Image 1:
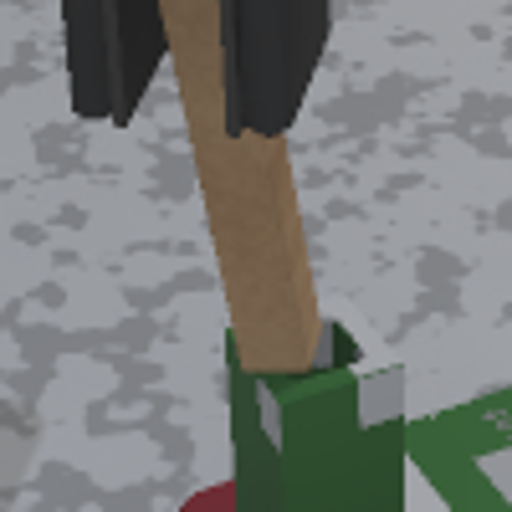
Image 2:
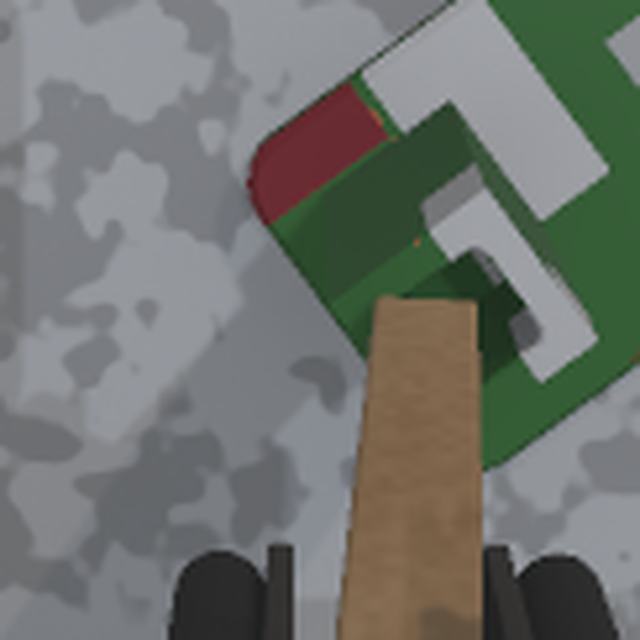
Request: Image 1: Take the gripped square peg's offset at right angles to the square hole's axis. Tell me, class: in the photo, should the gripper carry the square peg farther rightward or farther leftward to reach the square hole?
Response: It should carry it farther rightward.

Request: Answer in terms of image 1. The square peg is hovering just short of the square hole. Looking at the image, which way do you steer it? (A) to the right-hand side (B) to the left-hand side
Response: A

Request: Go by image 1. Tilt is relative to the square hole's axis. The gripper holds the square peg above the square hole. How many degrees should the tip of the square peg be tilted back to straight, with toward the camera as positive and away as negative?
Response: +4°

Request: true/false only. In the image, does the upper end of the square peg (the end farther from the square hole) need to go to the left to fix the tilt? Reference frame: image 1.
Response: false

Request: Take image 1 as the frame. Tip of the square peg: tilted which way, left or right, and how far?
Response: 7° to the right

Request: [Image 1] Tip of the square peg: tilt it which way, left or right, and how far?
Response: 7° to the left

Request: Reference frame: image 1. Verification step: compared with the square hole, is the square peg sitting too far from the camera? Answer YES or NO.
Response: NO

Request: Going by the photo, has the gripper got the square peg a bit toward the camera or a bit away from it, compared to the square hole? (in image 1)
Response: A bit toward the camera, 0.8 mm.

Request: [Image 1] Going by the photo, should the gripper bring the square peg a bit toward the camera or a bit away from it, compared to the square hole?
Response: A bit away from the camera, 0.8 mm.
